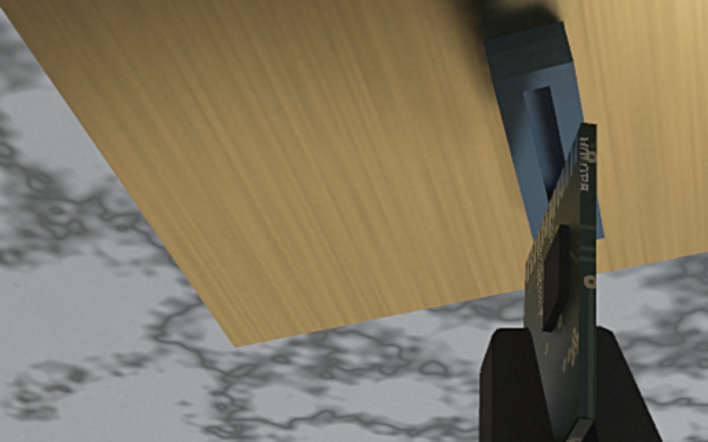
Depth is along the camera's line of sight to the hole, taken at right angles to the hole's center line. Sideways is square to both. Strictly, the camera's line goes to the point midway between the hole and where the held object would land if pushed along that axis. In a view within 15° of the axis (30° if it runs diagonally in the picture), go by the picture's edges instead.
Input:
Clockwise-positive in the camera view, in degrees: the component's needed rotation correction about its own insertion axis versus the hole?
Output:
-19°

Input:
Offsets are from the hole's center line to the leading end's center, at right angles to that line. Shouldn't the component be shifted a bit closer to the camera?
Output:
No

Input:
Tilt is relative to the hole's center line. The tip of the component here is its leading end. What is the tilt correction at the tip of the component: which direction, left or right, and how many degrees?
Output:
Left, 11°
